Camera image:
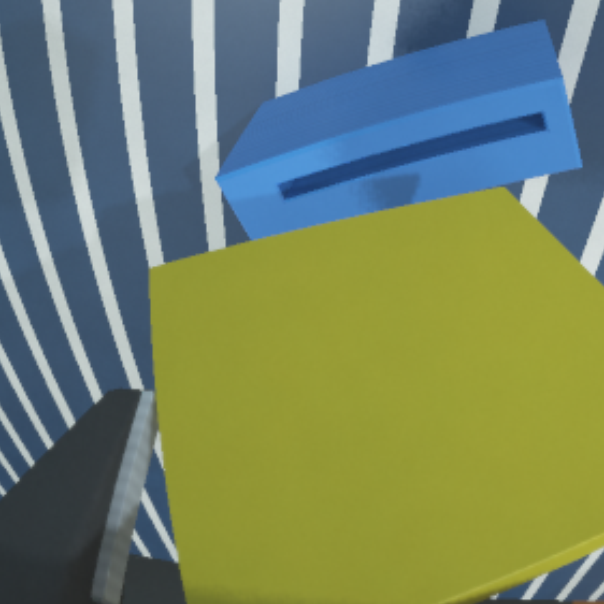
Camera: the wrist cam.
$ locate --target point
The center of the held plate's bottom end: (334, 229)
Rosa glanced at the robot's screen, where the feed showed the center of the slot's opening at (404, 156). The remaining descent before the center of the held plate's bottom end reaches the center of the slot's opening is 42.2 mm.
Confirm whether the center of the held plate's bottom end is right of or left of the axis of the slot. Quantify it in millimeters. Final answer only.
Left, 10 mm
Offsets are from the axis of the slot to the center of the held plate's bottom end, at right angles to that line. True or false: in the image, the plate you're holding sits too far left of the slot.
True
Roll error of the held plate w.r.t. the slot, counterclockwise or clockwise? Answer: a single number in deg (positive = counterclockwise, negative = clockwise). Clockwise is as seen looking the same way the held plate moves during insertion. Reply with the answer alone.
-19
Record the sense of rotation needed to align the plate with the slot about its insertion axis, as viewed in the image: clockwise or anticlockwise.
anticlockwise
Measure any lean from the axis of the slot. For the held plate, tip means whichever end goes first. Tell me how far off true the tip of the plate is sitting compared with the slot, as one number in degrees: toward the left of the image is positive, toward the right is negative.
23°
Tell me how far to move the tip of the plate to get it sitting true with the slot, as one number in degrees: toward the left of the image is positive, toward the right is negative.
-23°
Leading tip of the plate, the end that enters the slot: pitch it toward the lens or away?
Toward the lens
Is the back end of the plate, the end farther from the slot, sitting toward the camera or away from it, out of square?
Toward the camera
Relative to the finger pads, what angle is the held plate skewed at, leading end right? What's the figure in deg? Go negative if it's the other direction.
-25
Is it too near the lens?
Yes
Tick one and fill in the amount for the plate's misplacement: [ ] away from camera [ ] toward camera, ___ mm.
Toward camera, 7 mm
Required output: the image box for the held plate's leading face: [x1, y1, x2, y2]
[149, 186, 503, 284]
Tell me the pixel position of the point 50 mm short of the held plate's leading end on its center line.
(444, 437)
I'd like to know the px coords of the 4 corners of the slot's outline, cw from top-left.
(276, 185), (542, 113), (546, 131), (284, 201)
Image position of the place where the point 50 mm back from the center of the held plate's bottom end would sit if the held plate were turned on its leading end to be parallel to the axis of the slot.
(272, 477)
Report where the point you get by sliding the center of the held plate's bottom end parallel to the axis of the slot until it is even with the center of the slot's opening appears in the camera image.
(367, 122)
